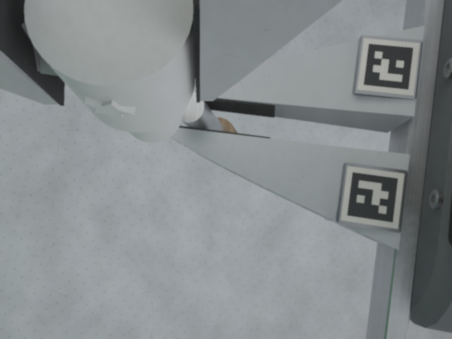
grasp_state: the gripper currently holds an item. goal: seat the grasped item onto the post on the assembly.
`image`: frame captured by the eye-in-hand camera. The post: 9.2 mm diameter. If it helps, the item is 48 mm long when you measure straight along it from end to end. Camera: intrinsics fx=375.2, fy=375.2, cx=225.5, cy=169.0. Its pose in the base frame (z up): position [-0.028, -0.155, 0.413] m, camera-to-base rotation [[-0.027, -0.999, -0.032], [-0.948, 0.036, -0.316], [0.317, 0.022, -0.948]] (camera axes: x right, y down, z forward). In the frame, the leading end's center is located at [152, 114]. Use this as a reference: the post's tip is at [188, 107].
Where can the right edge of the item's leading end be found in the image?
[182, 115]
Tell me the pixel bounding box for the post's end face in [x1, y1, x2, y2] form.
[173, 91, 204, 122]
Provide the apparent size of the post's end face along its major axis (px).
32 px
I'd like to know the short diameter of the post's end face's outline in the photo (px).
30 px
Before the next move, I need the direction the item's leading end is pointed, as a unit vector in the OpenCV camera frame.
[-0.07, 0.17, 0.98]
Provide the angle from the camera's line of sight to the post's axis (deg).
21°
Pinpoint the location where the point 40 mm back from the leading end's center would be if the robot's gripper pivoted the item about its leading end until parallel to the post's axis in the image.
[66, 54]
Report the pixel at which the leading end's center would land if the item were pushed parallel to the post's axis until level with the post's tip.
[165, 123]
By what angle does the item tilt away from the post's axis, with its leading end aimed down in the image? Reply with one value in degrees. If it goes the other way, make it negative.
+4
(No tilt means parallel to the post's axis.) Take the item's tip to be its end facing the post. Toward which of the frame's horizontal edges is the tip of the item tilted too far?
Toward the bottom edge
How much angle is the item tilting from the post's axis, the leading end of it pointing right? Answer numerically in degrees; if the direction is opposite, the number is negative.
-13
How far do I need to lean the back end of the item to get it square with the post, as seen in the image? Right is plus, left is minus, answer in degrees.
-13°
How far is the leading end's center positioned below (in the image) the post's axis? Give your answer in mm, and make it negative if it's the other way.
+4.7
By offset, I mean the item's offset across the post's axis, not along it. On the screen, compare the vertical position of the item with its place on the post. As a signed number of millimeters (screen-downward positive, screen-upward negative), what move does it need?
-4.7 mm
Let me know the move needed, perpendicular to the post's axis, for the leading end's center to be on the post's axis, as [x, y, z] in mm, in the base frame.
[4.6, -6.4, 2.6]
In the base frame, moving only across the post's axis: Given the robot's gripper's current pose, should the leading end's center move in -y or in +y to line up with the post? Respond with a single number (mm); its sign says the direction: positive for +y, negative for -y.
-6.4
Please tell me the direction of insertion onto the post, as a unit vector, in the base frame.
[-0.13, -0.46, -0.88]
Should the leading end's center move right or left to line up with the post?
Right
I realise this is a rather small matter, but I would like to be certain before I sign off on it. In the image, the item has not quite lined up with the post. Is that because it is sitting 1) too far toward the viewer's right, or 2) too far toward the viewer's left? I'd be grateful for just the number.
2
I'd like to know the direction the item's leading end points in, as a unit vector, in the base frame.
[-0.20, -0.24, -0.95]
